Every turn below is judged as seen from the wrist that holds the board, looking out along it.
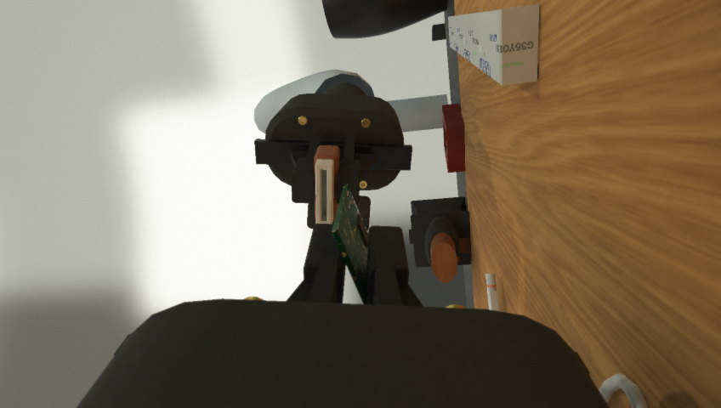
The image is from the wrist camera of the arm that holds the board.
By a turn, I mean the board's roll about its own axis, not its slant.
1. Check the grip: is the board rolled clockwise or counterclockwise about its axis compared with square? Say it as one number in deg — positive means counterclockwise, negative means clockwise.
24
